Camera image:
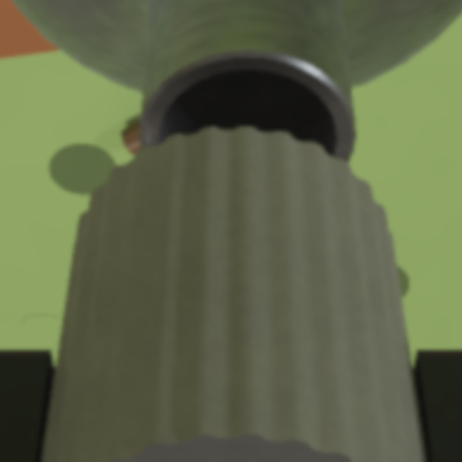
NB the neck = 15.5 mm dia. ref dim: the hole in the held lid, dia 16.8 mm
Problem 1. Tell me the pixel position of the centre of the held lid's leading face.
x=233, y=255

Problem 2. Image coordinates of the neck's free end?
x=247, y=139

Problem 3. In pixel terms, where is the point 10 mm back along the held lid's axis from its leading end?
x=233, y=380

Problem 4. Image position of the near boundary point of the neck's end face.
x=246, y=53

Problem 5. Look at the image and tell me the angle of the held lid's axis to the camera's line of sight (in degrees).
43°

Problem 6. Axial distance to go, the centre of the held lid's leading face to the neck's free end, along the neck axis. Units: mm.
10.9 mm

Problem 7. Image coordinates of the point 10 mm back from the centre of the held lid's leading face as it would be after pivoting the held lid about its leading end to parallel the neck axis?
x=234, y=387

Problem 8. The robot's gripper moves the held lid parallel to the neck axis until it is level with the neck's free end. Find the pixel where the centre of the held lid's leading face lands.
x=232, y=138

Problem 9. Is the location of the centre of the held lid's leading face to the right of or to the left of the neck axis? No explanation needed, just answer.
left

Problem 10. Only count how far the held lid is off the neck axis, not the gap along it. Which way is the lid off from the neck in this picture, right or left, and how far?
Left, 1.1 mm

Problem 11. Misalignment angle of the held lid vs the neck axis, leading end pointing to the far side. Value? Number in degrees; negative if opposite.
+3

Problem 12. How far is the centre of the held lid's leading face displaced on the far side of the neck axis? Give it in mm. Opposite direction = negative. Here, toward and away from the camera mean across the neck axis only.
-0.2
